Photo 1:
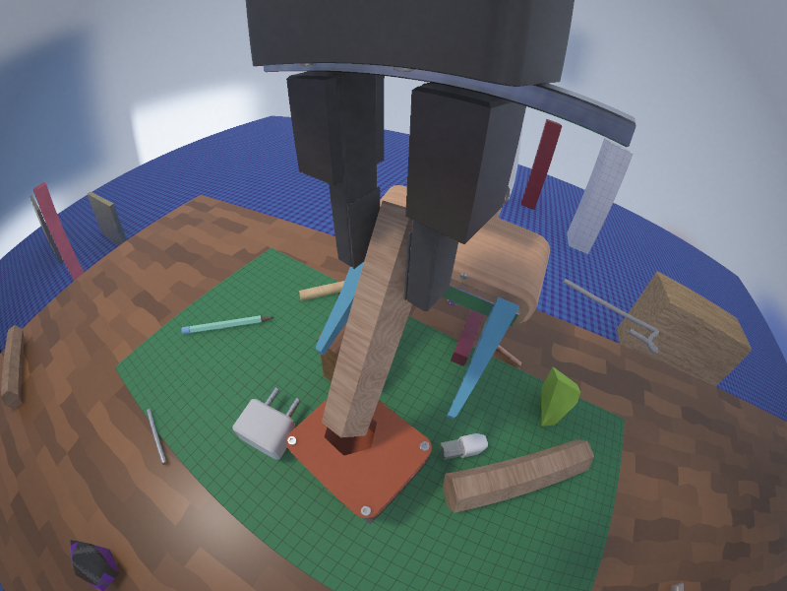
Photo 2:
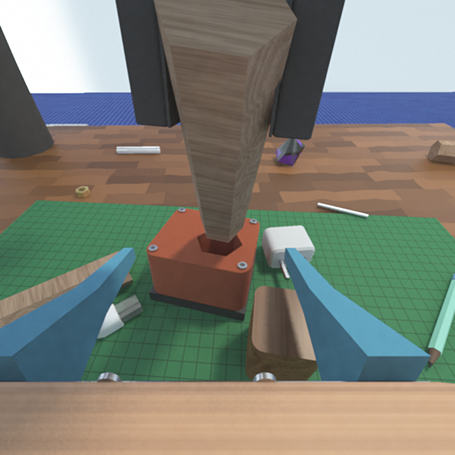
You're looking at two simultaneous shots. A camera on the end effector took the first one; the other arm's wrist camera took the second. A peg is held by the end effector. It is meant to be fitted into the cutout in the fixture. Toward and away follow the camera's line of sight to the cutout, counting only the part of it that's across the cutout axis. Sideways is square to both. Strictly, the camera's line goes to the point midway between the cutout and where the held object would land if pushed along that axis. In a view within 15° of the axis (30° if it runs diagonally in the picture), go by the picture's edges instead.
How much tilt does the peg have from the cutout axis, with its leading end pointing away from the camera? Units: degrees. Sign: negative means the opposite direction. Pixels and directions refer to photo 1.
-23.2

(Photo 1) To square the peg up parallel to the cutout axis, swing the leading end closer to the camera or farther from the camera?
Farther

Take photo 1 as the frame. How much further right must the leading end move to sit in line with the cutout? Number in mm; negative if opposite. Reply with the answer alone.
0.6

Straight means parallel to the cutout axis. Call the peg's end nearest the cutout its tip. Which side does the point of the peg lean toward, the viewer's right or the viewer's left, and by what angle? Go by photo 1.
The viewer's left, 26.8°

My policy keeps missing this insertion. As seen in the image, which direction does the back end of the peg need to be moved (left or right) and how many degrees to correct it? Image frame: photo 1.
Left, 26.8 degrees

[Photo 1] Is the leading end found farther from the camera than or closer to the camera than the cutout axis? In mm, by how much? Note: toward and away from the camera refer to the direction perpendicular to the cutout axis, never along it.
1.1 mm farther

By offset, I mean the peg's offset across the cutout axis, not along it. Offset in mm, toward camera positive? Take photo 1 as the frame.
-1.1 mm

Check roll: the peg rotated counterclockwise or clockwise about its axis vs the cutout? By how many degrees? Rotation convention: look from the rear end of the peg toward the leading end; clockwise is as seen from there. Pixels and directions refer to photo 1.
2.0 degrees counterclockwise
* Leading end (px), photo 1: (346, 420)
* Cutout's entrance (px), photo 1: (350, 430)
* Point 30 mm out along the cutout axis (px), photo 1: (344, 413)
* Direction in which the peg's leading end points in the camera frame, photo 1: [-0.29, 0.91, 0.28]
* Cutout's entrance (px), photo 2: (219, 240)
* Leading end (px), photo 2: (221, 223)
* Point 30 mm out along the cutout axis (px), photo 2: (220, 203)
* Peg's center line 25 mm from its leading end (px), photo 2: (222, 206)
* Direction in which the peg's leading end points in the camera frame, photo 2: [-0.01, 0.32, 0.95]
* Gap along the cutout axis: 15.5 mm
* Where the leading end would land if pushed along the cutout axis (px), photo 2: (221, 241)
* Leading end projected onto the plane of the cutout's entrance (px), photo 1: (349, 428)
